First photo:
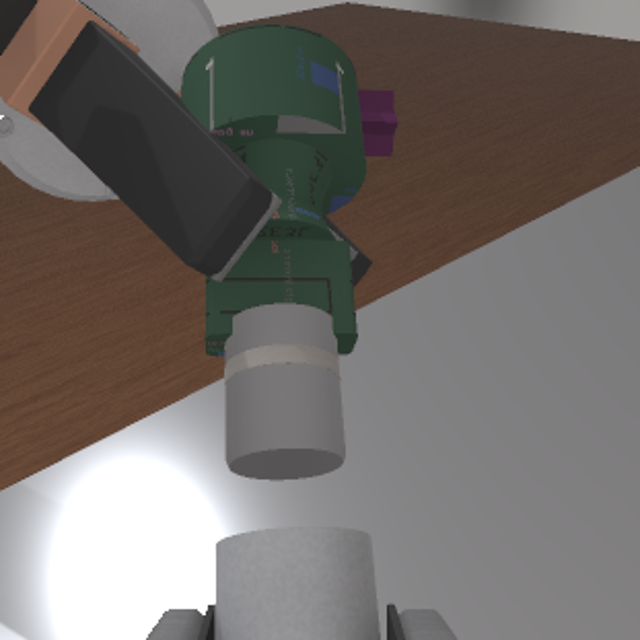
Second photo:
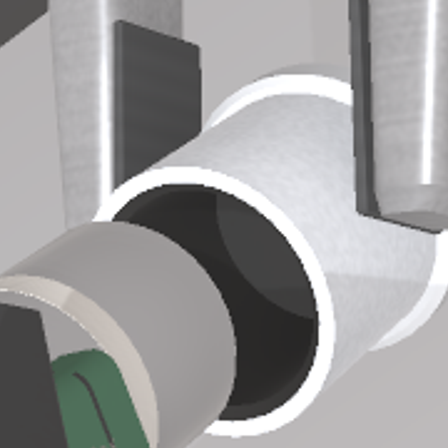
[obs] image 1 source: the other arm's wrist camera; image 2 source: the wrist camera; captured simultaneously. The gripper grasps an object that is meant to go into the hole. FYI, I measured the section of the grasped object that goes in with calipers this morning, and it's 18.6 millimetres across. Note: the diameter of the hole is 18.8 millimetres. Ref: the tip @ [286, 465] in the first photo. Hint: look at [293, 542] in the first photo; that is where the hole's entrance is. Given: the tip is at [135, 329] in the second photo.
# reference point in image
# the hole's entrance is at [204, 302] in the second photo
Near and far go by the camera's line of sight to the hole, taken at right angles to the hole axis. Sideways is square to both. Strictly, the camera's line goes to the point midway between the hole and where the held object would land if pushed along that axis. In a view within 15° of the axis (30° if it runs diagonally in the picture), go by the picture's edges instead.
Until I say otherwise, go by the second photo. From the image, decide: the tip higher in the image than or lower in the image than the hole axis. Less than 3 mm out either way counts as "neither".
neither
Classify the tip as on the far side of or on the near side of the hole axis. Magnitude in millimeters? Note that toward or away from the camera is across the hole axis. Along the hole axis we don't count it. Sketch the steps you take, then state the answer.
The second photo: tip at [135, 329], hole at [204, 302]
The first photo: tip at [286, 465], hole at [293, 542]
Let g be the gap along the axis, d the offset away from the second photo's camera, and s the offset downward in the second photo
s ≈ -1.6 mm
In the second photo it looks 5.6 mm out along the axis: 0.59 g + 0.81 d + 0.01 s = 5.6
In the first photo it looks 11.5 mm out along the axis: 0.98 g - 0.08 d - 0.16 s = 11.5
Solving: g = 11.4 mm, d = -1.3 mm
Answer: Near side, 1.3 mm
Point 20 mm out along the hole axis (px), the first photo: [287, 415]
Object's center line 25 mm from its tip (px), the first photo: [279, 319]
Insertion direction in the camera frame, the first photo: [0.05, 0.89, -0.46]
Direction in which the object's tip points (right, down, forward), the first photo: [0.05, 0.89, -0.46]
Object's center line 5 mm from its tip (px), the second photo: [103, 353]
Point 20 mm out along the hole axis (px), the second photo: [80, 397]
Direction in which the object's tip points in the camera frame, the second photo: [0.56, -0.21, 0.80]
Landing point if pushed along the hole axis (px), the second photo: [202, 278]
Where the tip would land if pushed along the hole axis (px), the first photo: [289, 540]
